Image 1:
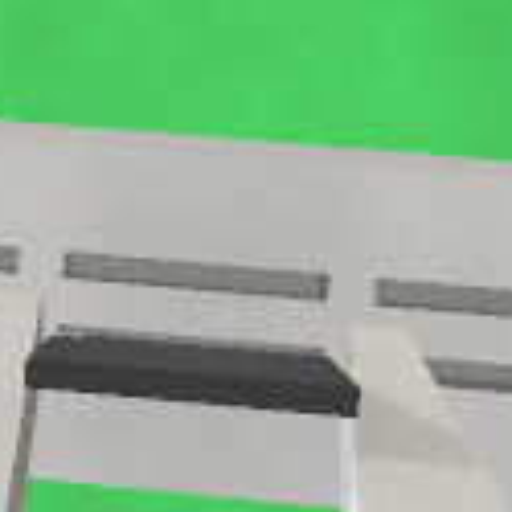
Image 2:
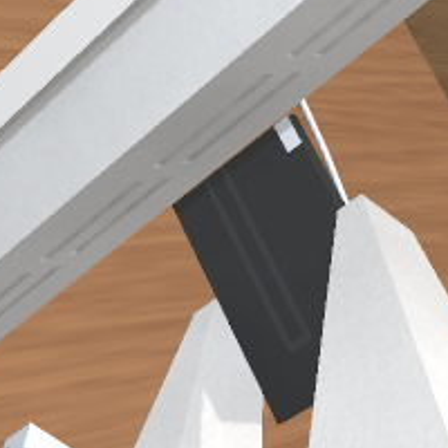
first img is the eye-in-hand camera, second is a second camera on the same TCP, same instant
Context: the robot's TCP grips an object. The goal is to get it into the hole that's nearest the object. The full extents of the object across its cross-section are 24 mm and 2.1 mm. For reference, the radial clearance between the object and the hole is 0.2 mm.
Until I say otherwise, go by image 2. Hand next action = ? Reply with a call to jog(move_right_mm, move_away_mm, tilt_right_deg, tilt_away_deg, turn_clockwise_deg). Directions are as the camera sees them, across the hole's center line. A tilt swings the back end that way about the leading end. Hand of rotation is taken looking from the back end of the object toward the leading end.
jog(0.1, 0.1, 0, 0, 0)
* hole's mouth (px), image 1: (190, 350)
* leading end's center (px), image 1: (190, 356)
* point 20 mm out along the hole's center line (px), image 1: (189, 367)
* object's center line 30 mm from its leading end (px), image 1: (190, 385)
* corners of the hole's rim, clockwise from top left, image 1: (58, 324), (326, 348), (324, 376), (56, 352)
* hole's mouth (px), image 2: (212, 121)
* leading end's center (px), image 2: (231, 160)
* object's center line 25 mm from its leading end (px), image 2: (320, 331)
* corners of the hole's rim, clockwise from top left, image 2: (152, 167), (265, 74), (275, 73), (163, 165)
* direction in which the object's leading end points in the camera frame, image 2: [-0.44, -0.79, 0.42]
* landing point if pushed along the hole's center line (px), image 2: (211, 121)
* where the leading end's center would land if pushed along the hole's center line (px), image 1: (190, 351)
